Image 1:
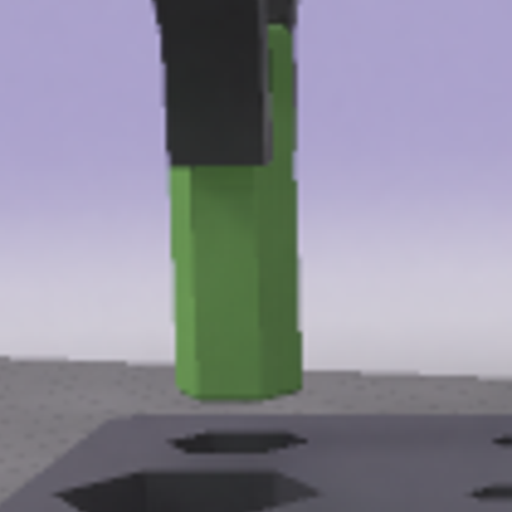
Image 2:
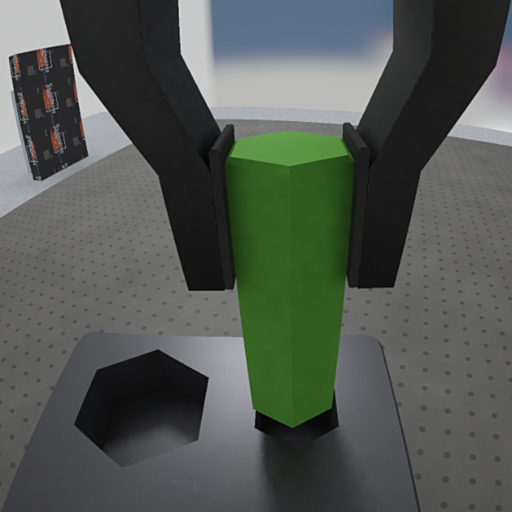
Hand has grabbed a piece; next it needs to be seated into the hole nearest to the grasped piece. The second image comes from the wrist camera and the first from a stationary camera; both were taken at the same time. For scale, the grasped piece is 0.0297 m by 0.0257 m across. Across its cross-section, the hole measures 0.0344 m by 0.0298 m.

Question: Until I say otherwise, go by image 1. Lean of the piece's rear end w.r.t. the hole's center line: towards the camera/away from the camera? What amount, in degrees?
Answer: 0°
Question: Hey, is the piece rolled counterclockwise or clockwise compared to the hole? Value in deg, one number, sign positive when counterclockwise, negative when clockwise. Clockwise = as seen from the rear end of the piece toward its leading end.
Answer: 0
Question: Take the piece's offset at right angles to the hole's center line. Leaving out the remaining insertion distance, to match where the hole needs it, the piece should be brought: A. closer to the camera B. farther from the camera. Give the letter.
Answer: B
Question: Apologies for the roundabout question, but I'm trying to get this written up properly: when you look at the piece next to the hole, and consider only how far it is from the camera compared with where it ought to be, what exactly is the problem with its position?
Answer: It's too close to the camera
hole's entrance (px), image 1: [237, 442]
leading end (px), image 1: [239, 393]
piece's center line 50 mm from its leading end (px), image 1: [232, 178]
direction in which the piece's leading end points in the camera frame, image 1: [0.03, 0.99, 0.13]
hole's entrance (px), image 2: [296, 408]
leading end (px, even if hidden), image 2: [292, 393]
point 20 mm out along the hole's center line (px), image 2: [296, 375]
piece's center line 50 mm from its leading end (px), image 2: [290, 275]
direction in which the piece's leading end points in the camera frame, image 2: [0.02, 0.85, 0.52]
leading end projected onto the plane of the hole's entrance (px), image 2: [292, 411]
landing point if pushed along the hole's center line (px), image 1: [241, 443]
